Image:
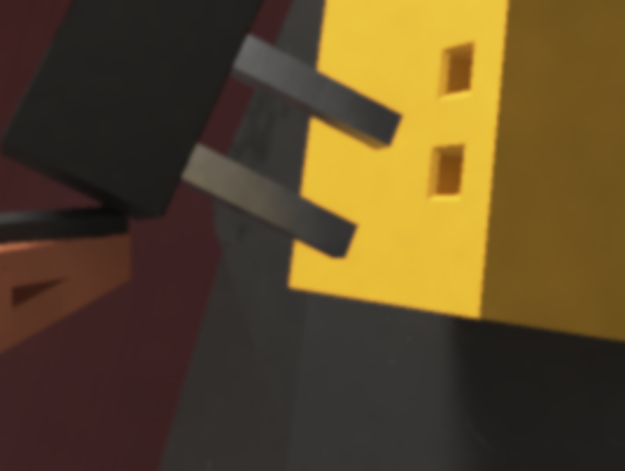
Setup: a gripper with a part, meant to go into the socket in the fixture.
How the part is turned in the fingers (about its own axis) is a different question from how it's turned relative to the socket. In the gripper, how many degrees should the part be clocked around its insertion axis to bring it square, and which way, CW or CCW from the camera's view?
12° CW

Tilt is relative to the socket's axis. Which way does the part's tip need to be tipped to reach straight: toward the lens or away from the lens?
Away from the lens, by 12°.

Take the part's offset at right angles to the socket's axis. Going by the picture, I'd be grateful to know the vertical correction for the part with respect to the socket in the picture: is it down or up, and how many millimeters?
Up, 8.7 mm

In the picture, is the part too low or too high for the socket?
It's too low in the picture.

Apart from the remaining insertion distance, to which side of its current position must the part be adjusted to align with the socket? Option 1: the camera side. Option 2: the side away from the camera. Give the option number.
2

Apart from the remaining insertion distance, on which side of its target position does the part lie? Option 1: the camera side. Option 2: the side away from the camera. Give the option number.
1

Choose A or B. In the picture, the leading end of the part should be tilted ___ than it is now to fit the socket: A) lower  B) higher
B

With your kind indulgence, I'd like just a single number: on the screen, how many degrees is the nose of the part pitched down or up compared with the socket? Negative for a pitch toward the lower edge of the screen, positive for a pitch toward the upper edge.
-14°

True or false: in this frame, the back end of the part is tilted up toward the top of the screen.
True
